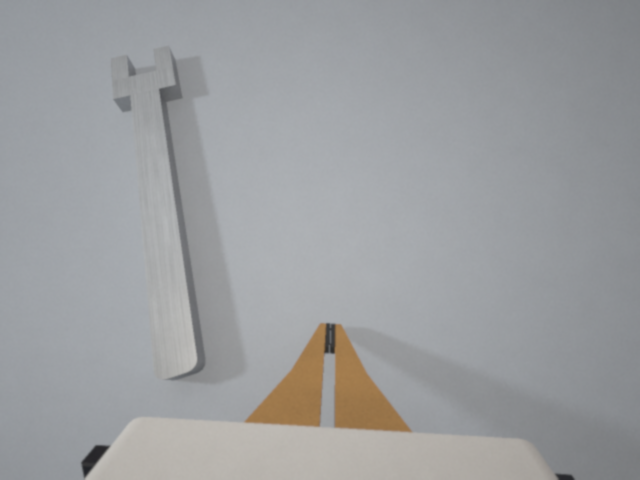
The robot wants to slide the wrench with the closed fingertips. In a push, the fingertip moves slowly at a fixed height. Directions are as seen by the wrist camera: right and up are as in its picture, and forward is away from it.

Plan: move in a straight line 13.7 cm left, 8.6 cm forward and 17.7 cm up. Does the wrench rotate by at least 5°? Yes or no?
Yes

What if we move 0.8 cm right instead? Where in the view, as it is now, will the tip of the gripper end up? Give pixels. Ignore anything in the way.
(346, 326)
